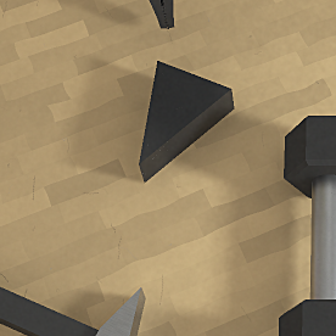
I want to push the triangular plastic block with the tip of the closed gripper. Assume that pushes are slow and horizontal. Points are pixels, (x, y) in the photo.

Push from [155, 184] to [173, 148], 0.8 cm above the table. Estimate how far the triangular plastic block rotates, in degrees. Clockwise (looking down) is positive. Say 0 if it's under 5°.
13
